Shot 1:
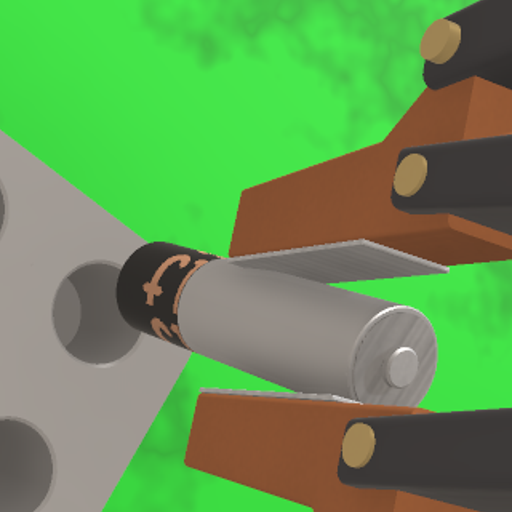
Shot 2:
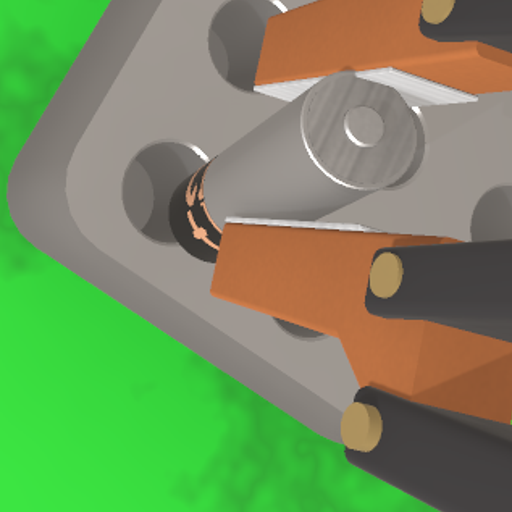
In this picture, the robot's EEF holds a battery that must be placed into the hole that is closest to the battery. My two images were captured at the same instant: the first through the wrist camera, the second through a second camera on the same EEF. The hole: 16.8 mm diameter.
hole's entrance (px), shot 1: [100, 313]
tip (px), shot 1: [154, 286]
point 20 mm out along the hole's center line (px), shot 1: [159, 315]
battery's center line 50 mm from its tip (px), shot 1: [395, 365]
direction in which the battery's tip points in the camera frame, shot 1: [-0.45, -0.18, 0.88]
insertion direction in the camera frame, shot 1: [-0.35, 0.02, 0.94]
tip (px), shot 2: [212, 217]
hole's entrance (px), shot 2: [171, 192]
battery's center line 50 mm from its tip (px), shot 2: [360, 128]
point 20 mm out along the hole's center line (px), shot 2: [228, 187]
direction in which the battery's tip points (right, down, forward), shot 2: [-0.19, 0.29, 0.94]
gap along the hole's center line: 16.4 mm
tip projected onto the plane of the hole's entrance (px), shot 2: [166, 218]
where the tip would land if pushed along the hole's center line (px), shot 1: [106, 287]

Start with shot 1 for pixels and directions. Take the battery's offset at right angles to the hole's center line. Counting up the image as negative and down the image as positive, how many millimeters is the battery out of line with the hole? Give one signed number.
-4.4 mm

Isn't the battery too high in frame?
Yes

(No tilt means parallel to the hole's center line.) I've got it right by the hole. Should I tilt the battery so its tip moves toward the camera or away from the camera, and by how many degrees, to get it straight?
Tip away from the camera, 7°

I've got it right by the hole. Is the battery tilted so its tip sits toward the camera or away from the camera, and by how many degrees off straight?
Tip toward the camera, 7°

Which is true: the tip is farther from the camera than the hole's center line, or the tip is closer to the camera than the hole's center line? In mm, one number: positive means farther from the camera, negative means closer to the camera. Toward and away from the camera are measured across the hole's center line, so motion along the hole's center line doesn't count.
1.0

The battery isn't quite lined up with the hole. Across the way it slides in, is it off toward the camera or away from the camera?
away
